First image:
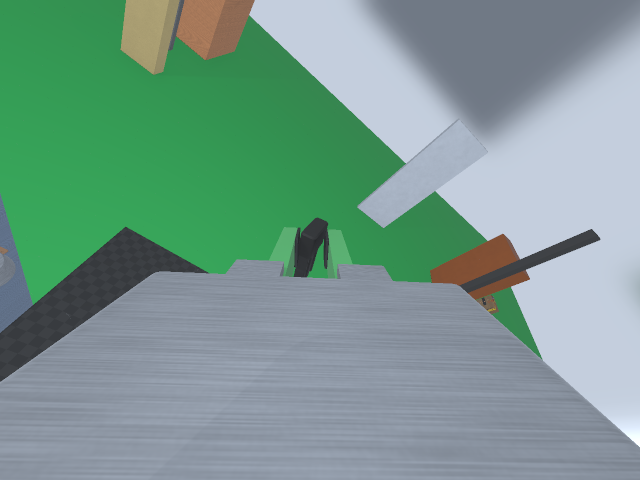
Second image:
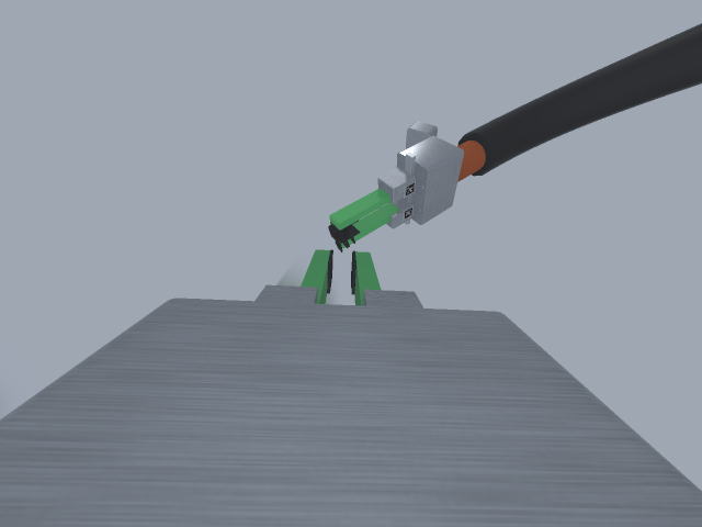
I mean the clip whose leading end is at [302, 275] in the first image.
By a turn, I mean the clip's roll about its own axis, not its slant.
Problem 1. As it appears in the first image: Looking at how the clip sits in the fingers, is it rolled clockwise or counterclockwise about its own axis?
clockwise
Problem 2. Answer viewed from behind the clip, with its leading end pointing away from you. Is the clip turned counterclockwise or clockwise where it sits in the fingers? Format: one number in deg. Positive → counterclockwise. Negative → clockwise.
-23
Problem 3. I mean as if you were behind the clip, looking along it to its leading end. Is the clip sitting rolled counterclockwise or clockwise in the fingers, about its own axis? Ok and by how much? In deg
23° clockwise
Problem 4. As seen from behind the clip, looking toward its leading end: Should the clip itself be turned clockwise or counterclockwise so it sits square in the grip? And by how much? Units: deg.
23° counterclockwise
